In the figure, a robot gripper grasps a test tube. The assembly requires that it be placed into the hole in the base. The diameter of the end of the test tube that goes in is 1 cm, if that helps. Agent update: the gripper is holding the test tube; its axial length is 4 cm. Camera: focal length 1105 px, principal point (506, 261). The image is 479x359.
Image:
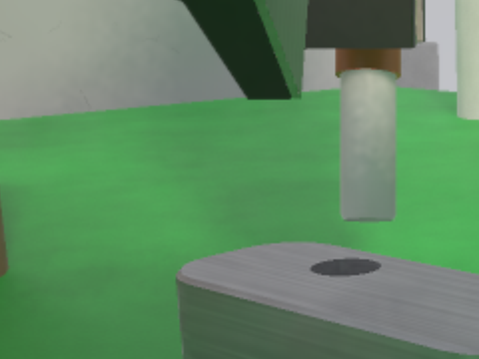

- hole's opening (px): (345, 267)
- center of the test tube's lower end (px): (368, 219)
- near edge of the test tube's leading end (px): (369, 217)
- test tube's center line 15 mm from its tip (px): (368, 137)
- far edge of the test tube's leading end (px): (368, 222)
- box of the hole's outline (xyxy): [310, 258, 380, 276]
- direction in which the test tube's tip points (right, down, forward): [0.01, 1.00, -0.05]
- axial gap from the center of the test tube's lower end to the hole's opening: 10 mm
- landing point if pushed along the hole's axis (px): (370, 273)

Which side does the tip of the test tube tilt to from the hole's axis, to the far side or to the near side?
near side

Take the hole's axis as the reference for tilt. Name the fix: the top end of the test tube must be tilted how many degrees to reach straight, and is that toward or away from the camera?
17 degrees toward the camera

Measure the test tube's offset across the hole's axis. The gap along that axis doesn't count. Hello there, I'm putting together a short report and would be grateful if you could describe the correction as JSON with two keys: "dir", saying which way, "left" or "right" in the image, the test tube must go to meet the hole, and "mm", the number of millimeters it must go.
{"dir": "left", "mm": 5}

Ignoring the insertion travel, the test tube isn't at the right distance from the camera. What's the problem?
It's too close to the camera.

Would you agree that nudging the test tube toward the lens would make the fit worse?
Yes

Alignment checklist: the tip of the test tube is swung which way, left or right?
left

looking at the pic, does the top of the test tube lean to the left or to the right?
right
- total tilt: 17 degrees
